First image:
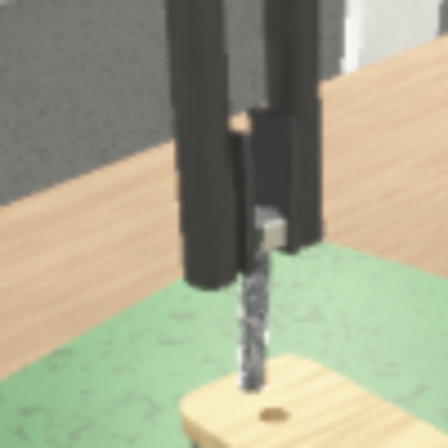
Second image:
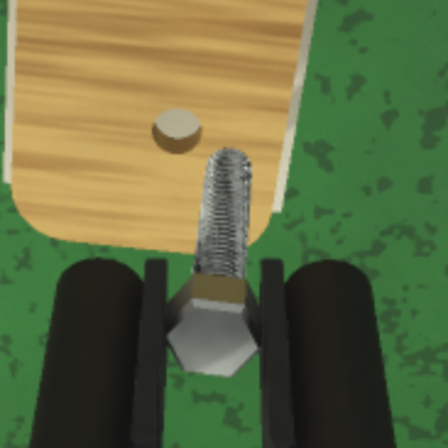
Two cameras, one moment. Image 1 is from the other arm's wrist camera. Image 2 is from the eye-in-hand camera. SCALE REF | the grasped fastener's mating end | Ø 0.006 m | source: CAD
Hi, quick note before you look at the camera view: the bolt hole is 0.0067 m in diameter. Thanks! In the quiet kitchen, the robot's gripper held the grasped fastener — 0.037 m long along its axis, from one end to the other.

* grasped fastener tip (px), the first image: (251, 387)
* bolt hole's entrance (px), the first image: (274, 415)
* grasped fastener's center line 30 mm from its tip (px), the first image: (256, 250)
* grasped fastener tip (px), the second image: (229, 167)
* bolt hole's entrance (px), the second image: (177, 131)
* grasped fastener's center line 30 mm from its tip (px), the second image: (216, 302)
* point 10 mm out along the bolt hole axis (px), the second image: (174, 166)
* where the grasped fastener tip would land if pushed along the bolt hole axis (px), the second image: (228, 134)
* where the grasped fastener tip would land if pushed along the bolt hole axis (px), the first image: (250, 427)

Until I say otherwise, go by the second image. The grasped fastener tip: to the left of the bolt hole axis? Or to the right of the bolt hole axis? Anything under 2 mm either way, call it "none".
right

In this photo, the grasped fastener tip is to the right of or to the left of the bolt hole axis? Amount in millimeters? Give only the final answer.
right, 7 mm

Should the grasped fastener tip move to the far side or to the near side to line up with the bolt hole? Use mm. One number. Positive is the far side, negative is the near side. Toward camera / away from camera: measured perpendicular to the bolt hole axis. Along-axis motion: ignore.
0

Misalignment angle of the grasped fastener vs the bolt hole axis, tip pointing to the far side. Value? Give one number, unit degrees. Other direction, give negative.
-2

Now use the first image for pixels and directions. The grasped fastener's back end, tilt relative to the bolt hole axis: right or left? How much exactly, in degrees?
right, 1°
